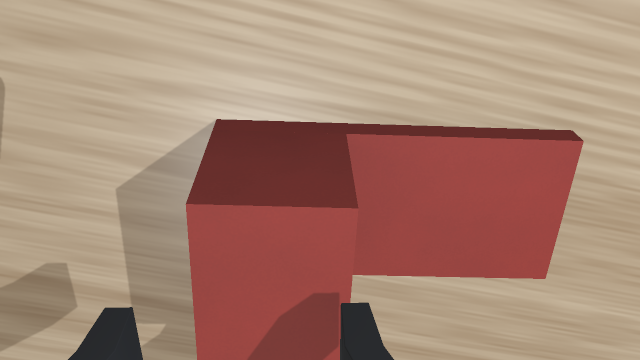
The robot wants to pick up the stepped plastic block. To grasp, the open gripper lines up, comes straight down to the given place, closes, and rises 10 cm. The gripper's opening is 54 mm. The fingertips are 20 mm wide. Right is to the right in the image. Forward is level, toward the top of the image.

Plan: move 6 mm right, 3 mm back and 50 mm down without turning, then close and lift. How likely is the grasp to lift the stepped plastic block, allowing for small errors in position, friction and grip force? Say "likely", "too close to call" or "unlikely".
likely

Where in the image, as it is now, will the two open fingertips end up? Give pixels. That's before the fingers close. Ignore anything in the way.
(194, 240) and (350, 238)

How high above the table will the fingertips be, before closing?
21 mm
